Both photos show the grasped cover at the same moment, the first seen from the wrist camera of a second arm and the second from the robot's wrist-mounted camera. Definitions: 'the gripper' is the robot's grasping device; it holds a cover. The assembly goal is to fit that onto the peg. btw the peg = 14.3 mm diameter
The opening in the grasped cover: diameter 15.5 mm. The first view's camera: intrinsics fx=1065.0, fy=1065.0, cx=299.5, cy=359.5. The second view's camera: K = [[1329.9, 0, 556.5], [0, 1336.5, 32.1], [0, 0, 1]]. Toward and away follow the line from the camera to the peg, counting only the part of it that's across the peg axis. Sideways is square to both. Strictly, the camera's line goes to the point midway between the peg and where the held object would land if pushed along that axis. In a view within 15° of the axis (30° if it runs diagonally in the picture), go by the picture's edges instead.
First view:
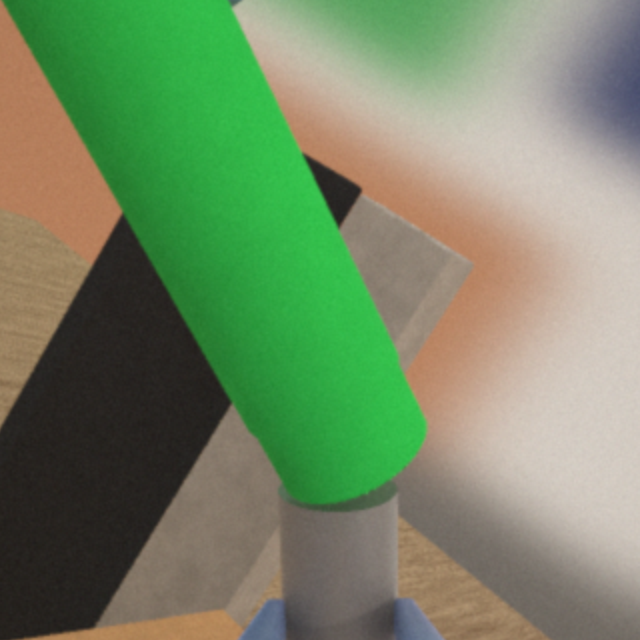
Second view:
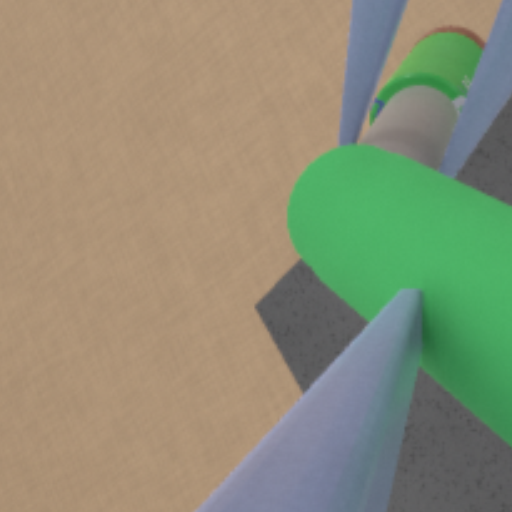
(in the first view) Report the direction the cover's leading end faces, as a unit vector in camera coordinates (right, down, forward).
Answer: [0.43, 0.80, 0.41]
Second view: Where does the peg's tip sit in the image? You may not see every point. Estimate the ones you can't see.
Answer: (371, 212)
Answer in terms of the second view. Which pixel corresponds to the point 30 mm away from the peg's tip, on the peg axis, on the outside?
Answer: (332, 283)
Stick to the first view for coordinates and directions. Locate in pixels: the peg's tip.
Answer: (337, 488)
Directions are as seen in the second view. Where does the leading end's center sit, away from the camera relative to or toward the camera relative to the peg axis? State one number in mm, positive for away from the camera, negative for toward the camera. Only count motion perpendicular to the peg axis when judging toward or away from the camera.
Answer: -0.5
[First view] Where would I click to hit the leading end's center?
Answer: (355, 453)
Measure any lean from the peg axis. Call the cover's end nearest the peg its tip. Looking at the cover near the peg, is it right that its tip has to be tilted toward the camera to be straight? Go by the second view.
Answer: Yes
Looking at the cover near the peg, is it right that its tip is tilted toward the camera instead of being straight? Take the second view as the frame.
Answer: No
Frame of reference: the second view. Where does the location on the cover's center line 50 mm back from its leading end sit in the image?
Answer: (498, 306)
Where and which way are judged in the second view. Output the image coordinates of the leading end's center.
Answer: (353, 211)
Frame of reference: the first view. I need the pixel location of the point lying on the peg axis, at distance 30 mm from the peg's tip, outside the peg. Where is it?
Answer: (333, 239)
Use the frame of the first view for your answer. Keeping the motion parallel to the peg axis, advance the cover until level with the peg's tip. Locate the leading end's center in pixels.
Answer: (355, 491)
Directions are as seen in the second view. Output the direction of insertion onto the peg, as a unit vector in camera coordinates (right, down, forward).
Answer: [0.01, -0.14, 0.99]
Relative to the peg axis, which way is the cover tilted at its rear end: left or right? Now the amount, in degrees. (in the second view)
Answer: right, 21°
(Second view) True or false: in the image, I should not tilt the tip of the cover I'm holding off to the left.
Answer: True
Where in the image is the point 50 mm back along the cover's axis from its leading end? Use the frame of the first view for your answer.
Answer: (150, 63)
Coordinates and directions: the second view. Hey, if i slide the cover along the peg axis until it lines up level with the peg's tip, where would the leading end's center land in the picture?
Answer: (359, 201)
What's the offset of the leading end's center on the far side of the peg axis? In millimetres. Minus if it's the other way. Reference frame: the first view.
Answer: -0.8
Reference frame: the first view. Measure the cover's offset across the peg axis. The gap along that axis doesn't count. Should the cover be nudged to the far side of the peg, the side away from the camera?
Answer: Yes
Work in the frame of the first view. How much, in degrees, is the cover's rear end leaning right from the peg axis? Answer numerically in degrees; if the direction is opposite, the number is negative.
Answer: -23
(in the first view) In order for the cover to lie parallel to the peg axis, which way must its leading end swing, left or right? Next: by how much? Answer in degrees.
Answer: left, 23°
